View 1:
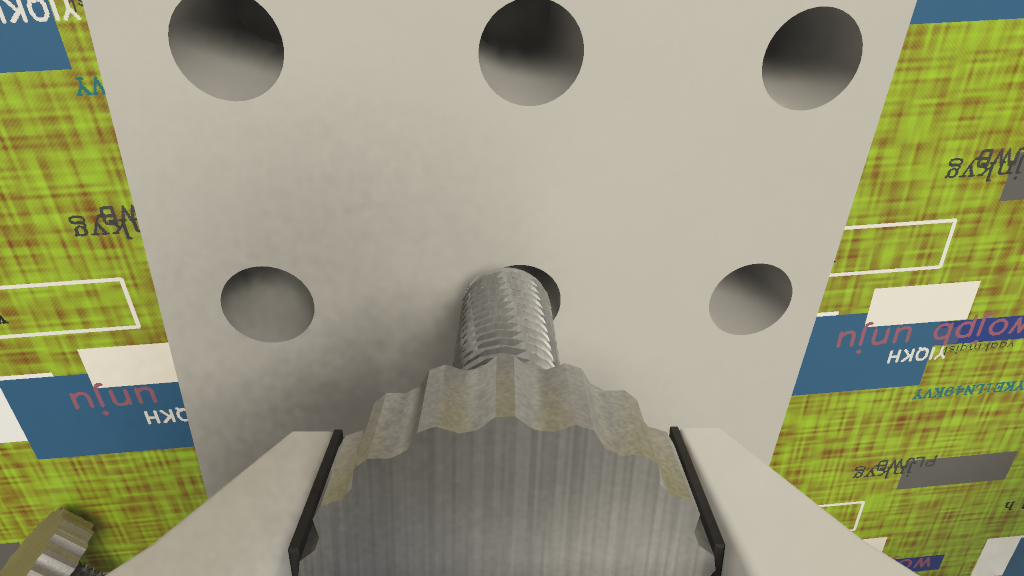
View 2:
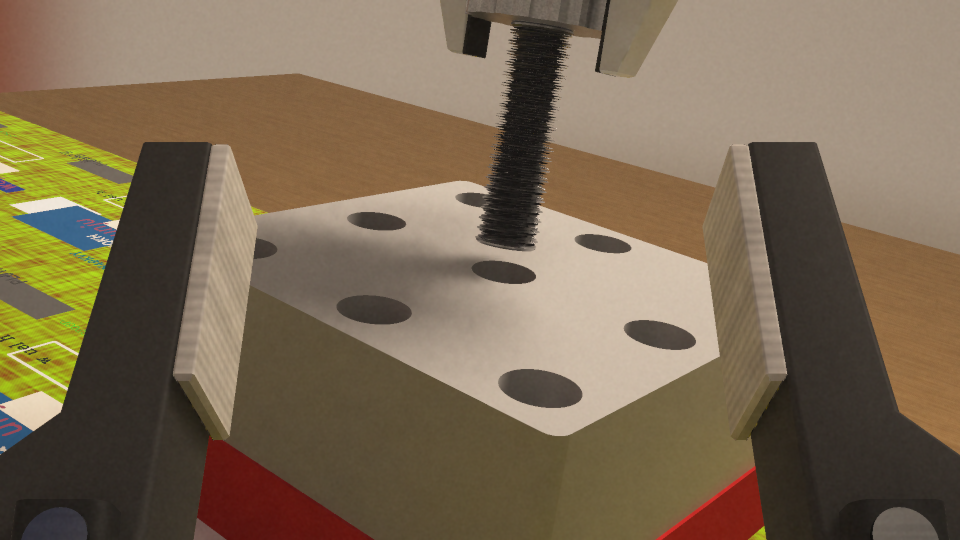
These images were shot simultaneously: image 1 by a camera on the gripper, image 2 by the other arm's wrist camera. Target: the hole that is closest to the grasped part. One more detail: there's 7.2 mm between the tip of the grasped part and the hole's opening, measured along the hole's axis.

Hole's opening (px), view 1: (517, 302)
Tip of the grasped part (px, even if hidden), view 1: (505, 307)
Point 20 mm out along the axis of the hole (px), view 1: (526, 354)
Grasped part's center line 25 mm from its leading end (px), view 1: (506, 360)
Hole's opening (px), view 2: (503, 272)
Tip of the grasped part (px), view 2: (505, 245)
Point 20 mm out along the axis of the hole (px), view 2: (512, 210)
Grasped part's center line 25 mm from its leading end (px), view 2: (518, 166)
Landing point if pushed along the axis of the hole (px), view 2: (502, 266)
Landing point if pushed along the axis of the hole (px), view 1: (503, 290)
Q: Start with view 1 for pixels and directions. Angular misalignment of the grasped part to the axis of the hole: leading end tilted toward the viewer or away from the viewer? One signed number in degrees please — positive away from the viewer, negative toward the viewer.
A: 9
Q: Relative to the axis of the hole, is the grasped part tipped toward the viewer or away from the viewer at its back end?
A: Toward
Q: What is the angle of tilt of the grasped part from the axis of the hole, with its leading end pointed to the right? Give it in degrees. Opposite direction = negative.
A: 3
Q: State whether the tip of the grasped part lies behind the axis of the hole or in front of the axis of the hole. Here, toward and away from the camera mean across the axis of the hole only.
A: In front
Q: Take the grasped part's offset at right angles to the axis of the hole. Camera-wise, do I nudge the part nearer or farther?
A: farther
